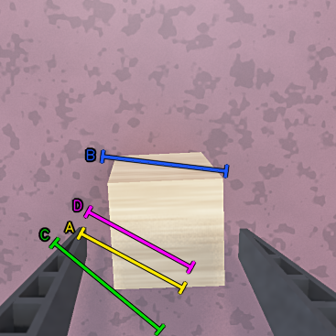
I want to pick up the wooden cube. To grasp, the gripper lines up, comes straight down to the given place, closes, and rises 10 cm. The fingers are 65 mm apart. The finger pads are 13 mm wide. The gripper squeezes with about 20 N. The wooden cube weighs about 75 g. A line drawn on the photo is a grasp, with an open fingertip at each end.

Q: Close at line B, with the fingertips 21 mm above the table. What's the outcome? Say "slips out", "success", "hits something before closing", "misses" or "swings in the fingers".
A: success
